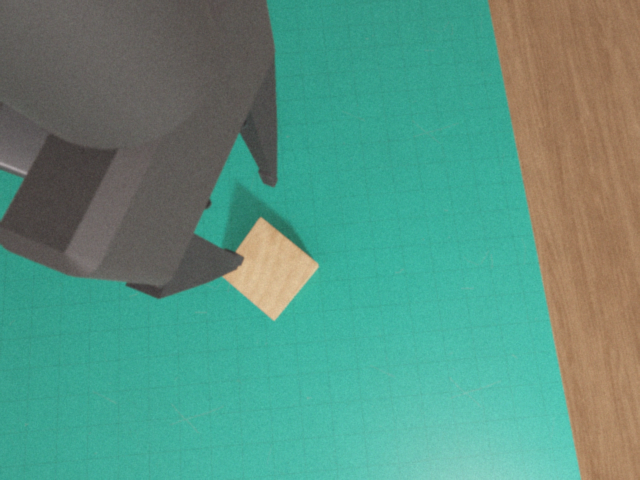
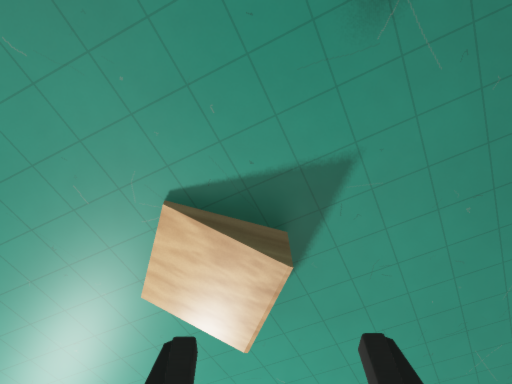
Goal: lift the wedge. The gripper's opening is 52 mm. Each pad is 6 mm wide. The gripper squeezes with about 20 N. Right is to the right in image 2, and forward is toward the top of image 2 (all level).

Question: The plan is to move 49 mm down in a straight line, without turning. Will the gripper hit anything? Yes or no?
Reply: Yes
